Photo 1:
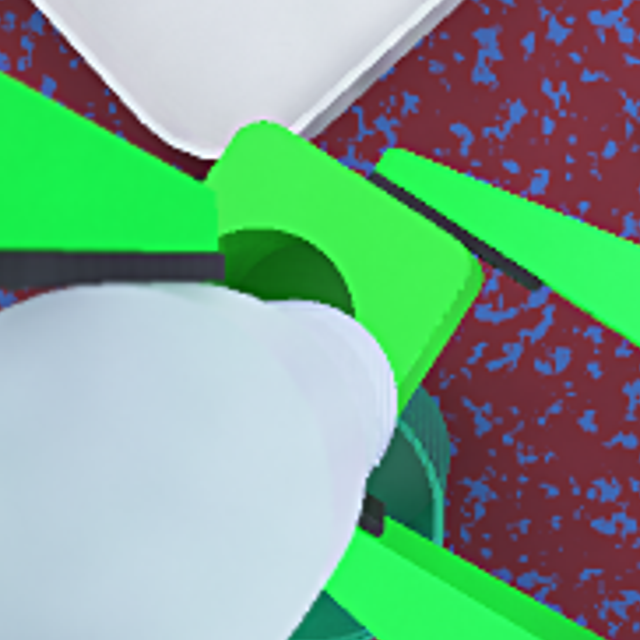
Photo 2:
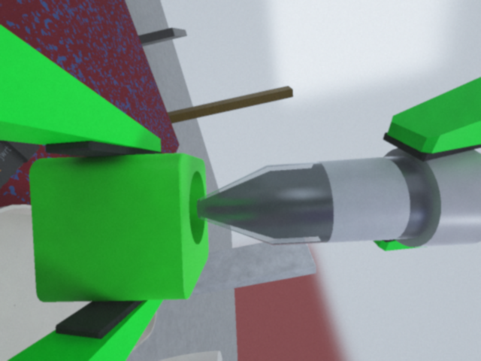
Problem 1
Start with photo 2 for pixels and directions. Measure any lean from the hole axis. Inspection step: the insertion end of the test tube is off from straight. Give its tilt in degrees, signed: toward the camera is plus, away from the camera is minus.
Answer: -2°
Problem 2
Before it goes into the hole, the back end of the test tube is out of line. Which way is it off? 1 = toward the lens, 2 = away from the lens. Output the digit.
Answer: 1
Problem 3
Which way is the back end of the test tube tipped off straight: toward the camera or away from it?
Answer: The back end is tipped toward the camera.
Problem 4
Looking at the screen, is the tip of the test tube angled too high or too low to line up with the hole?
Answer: Too low
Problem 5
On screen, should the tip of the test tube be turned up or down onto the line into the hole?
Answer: up
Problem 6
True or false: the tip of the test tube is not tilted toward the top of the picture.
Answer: True
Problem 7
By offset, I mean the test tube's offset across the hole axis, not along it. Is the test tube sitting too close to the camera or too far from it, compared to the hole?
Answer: Too close
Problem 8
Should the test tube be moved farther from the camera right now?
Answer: Yes
